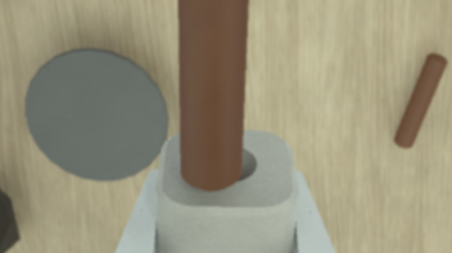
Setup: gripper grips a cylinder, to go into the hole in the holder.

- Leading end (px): (211, 176)
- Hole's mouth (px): (226, 162)
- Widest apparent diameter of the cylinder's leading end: 46 px
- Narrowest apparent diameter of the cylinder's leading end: 29 px
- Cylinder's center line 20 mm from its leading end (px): (212, 97)
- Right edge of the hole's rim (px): (257, 163)
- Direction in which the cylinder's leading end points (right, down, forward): [-0.04, 0.88, 0.47]
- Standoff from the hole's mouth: 2.2 mm
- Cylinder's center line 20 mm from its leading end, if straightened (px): (213, 97)
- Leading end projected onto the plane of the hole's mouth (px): (210, 184)
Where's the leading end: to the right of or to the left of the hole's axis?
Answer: Left
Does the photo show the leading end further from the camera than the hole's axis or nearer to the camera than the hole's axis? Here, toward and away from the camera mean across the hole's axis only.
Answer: Nearer
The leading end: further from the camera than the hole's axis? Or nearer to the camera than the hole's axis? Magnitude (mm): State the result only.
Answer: Nearer, 7.5 mm
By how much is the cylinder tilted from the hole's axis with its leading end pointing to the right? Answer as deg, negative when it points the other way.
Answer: 1
